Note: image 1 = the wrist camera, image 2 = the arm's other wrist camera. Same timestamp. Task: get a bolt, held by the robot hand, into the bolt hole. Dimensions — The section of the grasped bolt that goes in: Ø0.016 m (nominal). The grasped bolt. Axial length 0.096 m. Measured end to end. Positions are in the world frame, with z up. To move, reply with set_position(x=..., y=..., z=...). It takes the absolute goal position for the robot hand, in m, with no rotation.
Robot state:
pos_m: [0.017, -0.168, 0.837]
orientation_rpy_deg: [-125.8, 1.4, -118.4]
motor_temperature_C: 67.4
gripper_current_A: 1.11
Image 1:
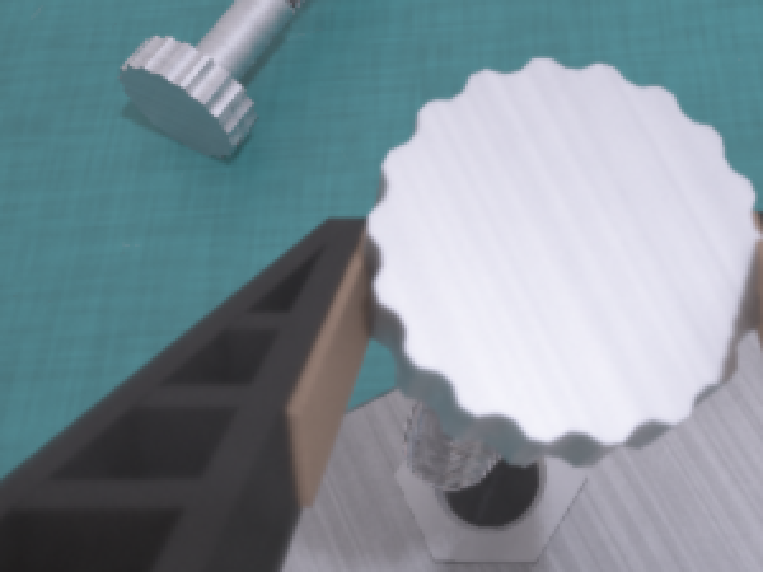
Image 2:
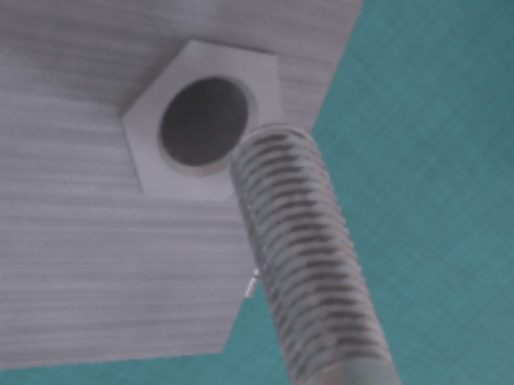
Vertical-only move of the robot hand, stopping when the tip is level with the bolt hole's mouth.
set_position(x=0.017, y=-0.168, z=0.821)

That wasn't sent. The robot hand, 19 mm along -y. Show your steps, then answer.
Now at [0.017, -0.168, 0.837]
Move by [0.000, -0.019, 0.000]
x: 0.017 + 0.000 = 0.017
y: -0.168 - 0.019 = -0.187
z: 0.837 + 0.000 = 0.837
Answer: set_position(x=0.017, y=-0.187, z=0.837)
